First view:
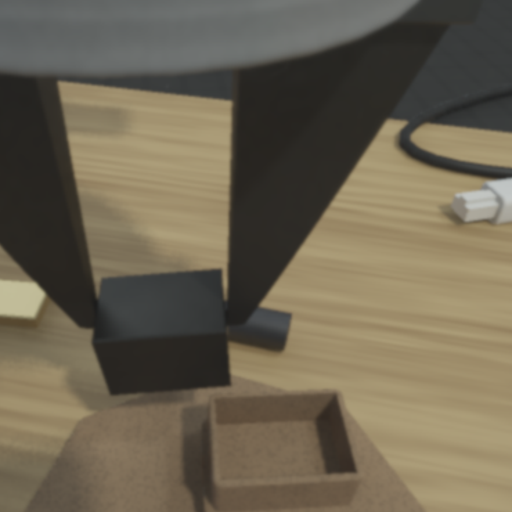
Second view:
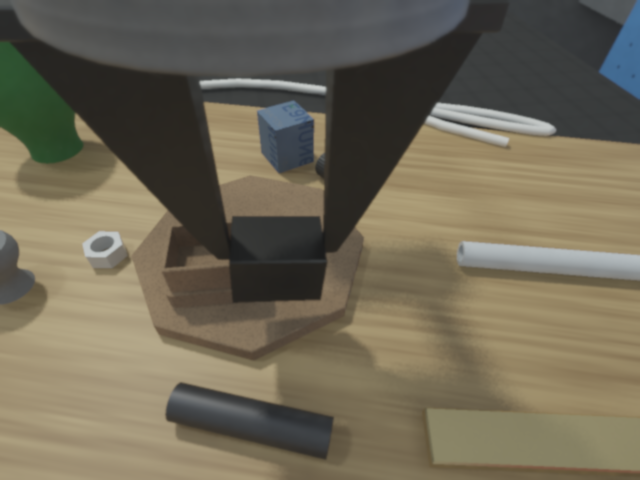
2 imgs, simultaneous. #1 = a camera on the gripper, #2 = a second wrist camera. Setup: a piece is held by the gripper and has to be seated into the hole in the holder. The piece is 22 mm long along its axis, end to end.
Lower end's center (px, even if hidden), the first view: [171, 358]
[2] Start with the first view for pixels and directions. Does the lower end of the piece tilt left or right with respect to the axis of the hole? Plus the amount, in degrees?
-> 4.8 degrees right
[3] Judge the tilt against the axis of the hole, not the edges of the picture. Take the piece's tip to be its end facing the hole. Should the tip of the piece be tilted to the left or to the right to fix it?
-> The tip should be tilted to the left.
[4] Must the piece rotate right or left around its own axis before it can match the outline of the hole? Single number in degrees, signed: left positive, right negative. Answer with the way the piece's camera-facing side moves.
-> -1.0
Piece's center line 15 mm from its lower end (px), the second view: [277, 250]
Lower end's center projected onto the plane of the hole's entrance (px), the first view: [172, 364]
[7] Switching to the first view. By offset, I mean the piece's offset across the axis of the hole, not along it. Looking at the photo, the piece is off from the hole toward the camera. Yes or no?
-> No
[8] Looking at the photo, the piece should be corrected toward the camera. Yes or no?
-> Yes
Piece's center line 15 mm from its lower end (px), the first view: [163, 320]
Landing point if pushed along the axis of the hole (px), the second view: [276, 282]
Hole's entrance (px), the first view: [282, 433]
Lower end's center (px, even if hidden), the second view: [276, 278]
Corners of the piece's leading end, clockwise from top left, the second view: [236, 257], [313, 256], [319, 299], [234, 302]
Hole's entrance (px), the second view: [208, 243]
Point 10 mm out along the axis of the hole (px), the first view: [286, 409]
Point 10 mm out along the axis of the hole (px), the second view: [203, 225]
